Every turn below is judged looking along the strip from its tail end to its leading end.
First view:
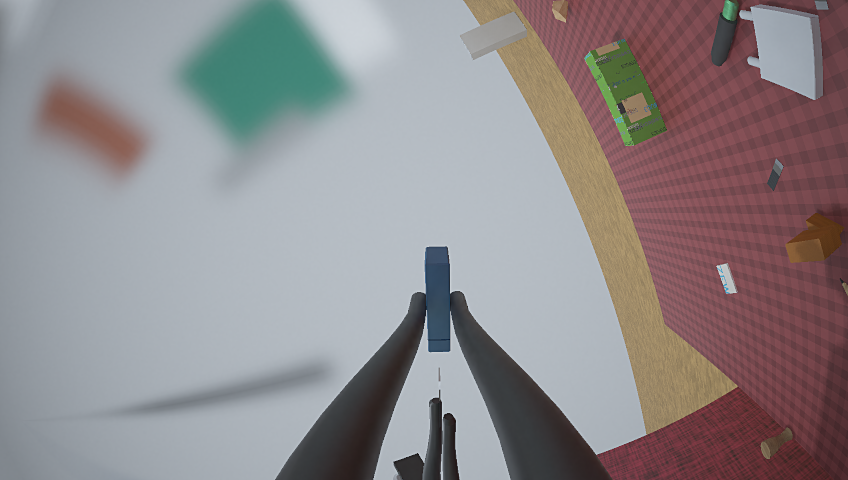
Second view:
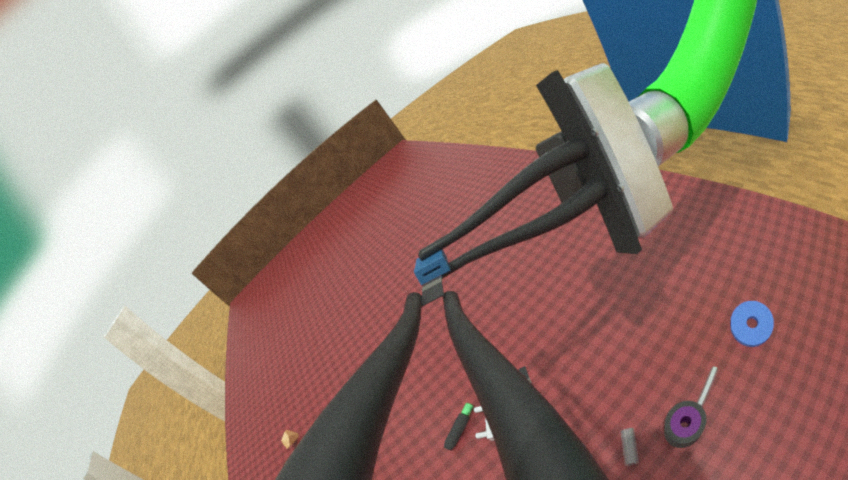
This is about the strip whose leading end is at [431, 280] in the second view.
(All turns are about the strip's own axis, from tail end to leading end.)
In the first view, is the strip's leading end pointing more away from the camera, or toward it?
Toward
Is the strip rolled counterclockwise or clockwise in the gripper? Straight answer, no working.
Counterclockwise
